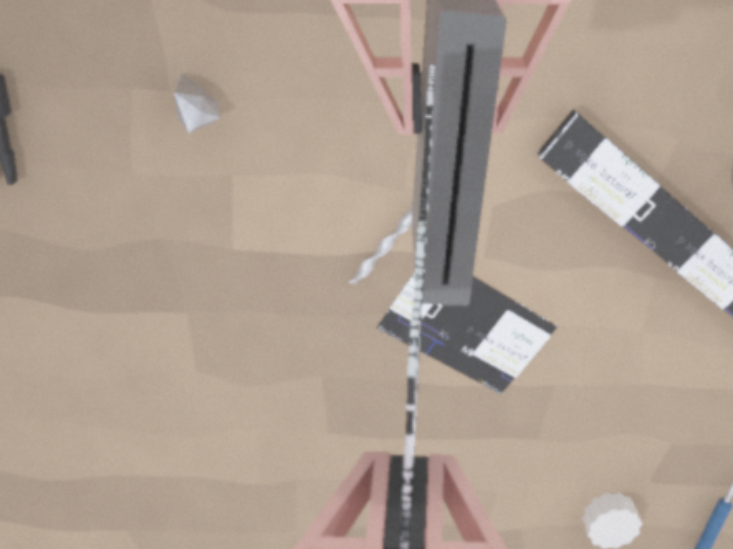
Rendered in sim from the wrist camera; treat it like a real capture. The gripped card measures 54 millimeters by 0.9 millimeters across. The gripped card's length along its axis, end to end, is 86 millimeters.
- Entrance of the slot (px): [456, 177]
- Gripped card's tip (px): [426, 192]
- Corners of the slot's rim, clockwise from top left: [466, 49], [474, 50], [448, 282], [442, 281]
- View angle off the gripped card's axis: 30 degrees
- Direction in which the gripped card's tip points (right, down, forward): [-0.01, -0.68, 0.73]
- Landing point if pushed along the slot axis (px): [425, 186]
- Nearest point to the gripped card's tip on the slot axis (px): [457, 183]

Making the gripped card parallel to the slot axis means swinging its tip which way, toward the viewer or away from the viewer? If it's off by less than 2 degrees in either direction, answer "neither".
Away

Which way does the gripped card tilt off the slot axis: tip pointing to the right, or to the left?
Right

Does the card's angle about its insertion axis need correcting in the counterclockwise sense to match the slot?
No.

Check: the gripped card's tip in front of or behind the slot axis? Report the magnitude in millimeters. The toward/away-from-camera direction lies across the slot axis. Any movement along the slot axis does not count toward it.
1 mm behind

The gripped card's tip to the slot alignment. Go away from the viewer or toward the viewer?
Toward
